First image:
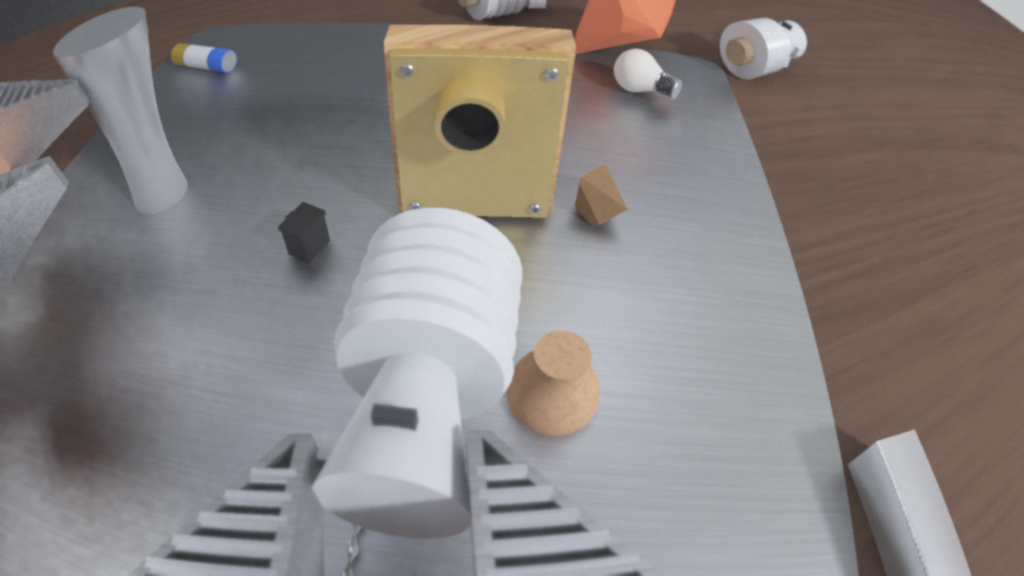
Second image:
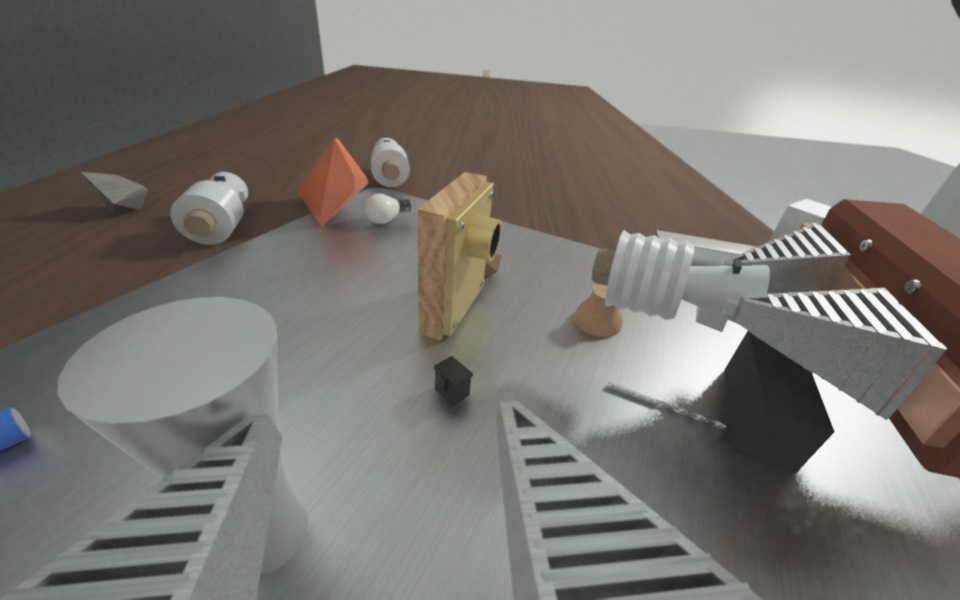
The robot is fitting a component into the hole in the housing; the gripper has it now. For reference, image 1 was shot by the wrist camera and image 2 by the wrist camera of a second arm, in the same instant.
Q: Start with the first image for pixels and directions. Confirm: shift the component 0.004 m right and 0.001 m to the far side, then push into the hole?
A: Not yet. Tilt the component's tail end 7° right and 5° to the far side, pivoting on its leading end. Then make that move, and guide it straight in.
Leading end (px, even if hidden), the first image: (449, 245)
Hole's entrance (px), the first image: (470, 127)
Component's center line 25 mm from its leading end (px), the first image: (432, 318)
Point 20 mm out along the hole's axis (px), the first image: (468, 165)
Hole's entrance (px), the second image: (495, 240)
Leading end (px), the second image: (595, 265)
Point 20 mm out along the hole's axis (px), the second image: (530, 248)
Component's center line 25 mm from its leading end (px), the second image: (647, 275)
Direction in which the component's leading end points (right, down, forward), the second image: [-0.90, -0.23, 0.37]
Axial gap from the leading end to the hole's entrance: 0.055 m
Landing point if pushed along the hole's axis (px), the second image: (493, 241)
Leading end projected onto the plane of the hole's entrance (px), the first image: (457, 123)
